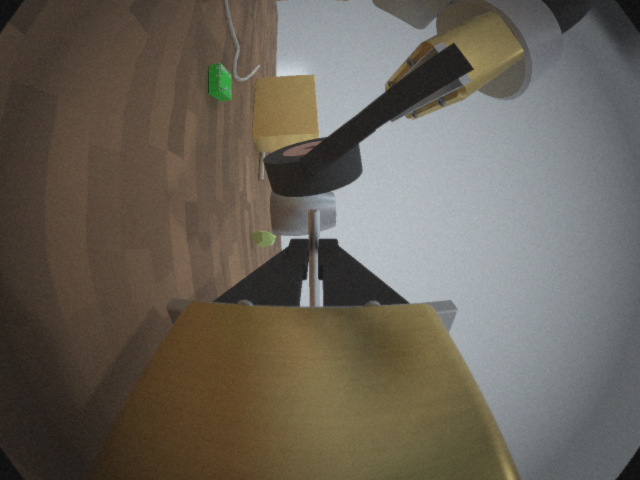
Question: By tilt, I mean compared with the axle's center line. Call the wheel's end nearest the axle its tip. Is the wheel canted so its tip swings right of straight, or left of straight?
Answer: Right
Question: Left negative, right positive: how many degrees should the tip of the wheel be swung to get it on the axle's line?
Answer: -12°
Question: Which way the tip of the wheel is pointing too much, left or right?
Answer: It points too much to the right.
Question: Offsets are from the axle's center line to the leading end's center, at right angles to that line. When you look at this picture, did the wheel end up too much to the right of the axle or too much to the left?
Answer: right
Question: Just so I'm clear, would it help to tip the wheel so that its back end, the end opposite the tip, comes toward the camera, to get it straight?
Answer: No
